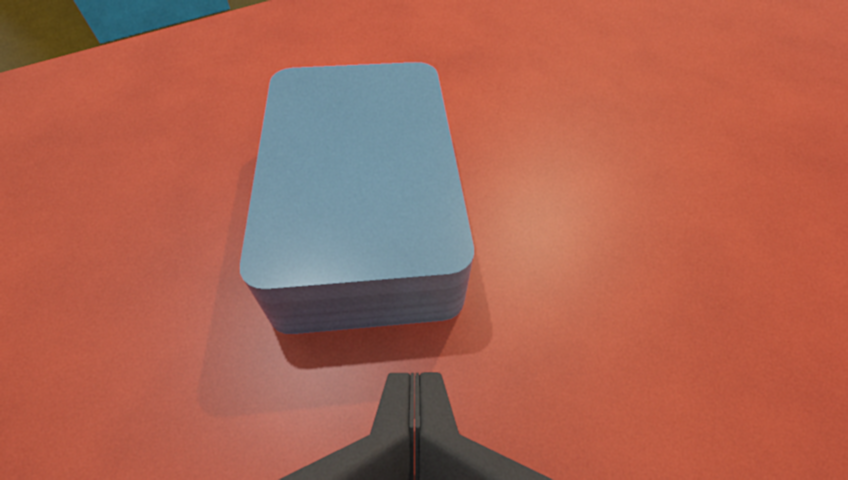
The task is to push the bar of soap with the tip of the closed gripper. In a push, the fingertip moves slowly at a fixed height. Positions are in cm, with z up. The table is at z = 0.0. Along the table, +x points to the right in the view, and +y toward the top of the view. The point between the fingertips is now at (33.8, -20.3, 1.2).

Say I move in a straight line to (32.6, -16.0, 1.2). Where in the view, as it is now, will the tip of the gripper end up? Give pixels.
(376, 265)

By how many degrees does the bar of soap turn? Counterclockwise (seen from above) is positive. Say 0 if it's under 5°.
0
